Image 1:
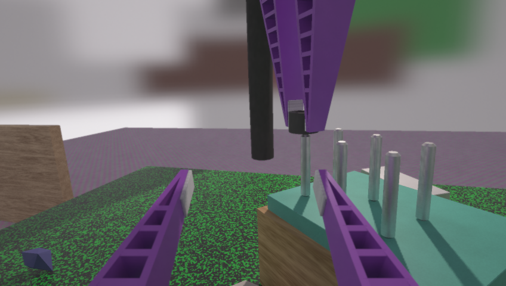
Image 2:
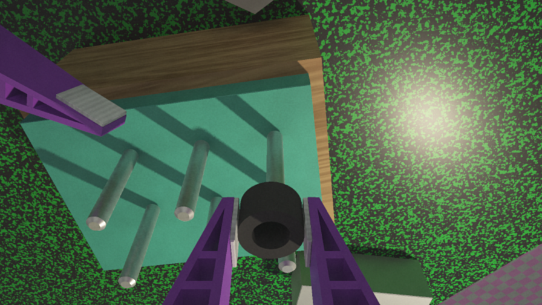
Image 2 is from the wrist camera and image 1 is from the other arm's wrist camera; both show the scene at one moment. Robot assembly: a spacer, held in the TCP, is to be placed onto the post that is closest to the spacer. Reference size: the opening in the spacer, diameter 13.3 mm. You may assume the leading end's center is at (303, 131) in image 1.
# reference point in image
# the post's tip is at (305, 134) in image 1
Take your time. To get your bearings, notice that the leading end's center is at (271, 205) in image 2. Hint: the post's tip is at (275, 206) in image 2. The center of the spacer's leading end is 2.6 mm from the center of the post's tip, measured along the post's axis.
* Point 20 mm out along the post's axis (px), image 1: (305, 108)
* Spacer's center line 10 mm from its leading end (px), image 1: (303, 118)
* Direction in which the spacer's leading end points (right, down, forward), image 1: [0.04, 0.98, 0.20]
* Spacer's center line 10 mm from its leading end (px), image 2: (271, 224)
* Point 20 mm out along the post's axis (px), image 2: (276, 245)
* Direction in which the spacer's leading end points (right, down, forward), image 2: [0.00, -0.56, 0.83]
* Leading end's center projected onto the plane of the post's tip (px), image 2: (271, 200)
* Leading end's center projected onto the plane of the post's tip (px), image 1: (303, 135)
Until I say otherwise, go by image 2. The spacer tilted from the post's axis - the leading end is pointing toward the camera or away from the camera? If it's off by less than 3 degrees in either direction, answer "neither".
neither
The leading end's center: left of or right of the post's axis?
Left
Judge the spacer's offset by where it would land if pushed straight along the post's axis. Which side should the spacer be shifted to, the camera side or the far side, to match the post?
The far side, 2.9 mm.
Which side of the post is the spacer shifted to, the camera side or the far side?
The camera side, 2.9 mm.
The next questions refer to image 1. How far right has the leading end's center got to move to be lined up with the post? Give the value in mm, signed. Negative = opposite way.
1.4
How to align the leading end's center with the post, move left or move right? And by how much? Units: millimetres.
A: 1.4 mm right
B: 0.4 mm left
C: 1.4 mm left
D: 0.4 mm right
A
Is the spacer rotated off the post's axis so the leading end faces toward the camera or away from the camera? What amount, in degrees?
0 degrees
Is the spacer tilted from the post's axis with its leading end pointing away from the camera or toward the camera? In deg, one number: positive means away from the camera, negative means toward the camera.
0
